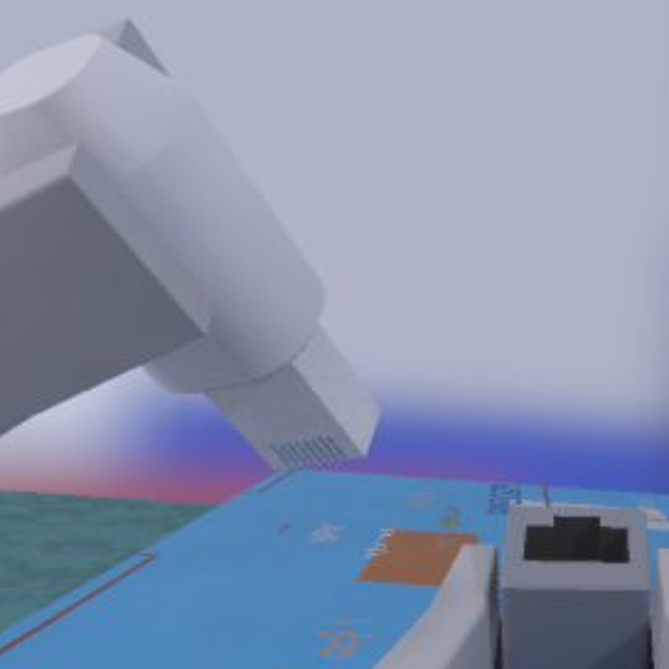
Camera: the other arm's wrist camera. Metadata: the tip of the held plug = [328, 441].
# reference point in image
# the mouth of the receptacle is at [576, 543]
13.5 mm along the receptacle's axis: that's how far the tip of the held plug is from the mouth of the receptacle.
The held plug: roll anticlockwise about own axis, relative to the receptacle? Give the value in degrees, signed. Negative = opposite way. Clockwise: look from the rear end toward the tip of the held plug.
-10.5
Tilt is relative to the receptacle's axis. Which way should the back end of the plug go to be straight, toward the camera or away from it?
Away from the camera, by 14.4°.
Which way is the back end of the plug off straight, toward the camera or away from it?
Toward the camera, by 14.4°.
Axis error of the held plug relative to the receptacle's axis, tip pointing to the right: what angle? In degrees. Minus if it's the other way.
22.4
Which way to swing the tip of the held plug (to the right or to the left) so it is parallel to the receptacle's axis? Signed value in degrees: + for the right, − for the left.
-22.4
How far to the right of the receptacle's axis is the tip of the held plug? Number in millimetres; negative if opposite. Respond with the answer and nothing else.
-26.9
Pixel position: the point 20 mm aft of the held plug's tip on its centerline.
[211, 297]
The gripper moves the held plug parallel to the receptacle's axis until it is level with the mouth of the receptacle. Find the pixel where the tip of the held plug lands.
[345, 543]
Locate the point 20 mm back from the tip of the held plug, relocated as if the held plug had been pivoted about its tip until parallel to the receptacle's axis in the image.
[297, 255]
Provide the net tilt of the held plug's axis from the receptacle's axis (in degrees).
26.4
